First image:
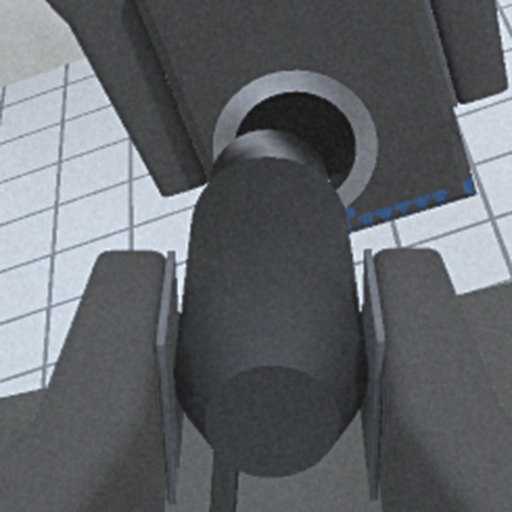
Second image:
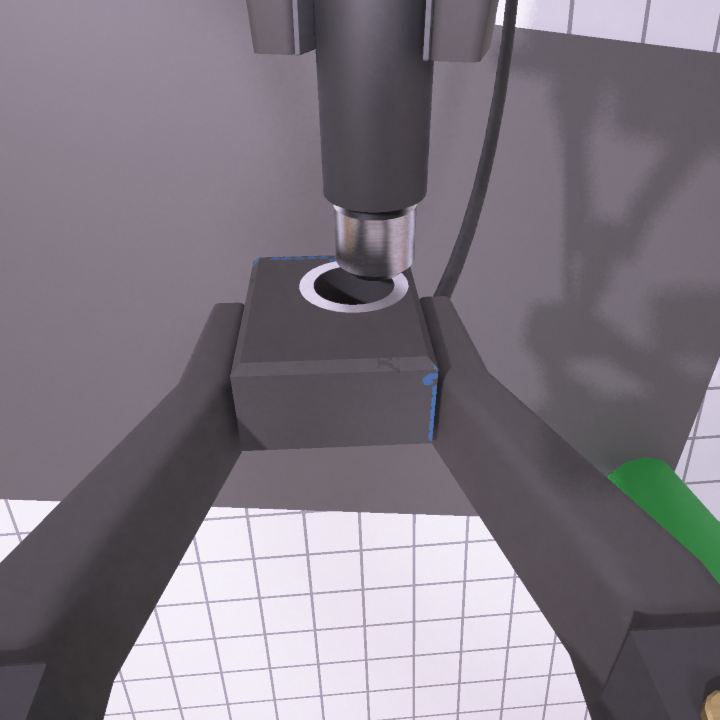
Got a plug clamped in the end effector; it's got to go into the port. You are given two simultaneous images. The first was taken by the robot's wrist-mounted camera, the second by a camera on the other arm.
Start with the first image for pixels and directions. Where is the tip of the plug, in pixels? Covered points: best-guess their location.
(269, 179)
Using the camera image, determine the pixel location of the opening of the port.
(295, 149)
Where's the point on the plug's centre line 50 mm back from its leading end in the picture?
(272, 418)
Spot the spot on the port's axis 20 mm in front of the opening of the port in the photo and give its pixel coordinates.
(300, 228)
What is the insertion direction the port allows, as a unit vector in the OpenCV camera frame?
[-0.06, -0.54, 0.84]
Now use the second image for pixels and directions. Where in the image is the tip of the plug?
(374, 267)
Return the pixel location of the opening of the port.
(353, 284)
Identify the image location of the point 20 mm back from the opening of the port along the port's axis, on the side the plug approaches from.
(352, 171)
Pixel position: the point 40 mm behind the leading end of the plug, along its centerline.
(374, 5)
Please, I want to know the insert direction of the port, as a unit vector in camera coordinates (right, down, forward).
[0.00, 0.82, 0.57]
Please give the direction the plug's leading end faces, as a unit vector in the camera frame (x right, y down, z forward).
[0.02, 0.80, 0.60]
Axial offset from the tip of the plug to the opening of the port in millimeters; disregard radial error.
2 mm
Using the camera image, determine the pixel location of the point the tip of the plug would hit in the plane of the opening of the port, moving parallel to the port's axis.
(374, 279)
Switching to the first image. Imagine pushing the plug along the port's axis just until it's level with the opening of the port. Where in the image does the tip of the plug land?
(268, 171)
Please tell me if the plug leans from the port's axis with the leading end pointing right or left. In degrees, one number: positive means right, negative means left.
0
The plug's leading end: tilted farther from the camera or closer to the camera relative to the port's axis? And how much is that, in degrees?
farther, 2 degrees
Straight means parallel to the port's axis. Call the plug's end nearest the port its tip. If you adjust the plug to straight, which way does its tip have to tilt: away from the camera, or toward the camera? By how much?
Toward the camera, 2 degrees
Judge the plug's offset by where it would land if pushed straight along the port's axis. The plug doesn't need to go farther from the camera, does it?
No, it doesn't.
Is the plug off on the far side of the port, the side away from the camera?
Yes
